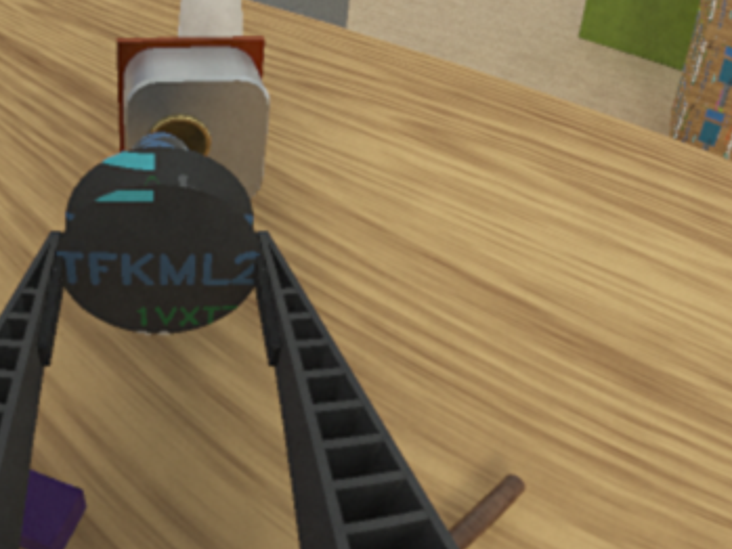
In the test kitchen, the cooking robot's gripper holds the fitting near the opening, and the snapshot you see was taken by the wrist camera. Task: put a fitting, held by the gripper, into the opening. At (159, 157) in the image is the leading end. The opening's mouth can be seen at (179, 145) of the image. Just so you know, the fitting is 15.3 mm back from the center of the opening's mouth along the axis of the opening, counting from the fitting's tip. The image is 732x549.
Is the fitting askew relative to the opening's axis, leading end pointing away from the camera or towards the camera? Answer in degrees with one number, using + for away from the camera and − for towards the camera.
0

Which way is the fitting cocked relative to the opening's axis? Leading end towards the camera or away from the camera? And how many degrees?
0°

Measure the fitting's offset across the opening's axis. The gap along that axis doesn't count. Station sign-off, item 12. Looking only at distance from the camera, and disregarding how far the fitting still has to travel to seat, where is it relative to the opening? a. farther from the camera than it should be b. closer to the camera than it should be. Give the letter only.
b

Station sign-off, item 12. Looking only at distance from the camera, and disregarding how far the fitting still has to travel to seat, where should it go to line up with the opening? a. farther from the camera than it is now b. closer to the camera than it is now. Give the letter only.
a
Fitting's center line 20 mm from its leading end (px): (159, 195)
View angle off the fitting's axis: 32°
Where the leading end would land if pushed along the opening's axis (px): (157, 132)
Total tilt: 3°
